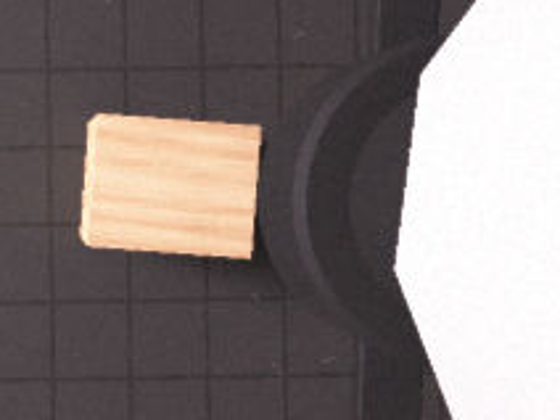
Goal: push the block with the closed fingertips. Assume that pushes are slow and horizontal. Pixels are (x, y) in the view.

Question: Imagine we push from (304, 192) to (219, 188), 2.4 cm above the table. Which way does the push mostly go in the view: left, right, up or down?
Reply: left

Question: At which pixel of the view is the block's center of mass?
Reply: (163, 185)

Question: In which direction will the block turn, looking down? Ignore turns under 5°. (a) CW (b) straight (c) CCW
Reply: b
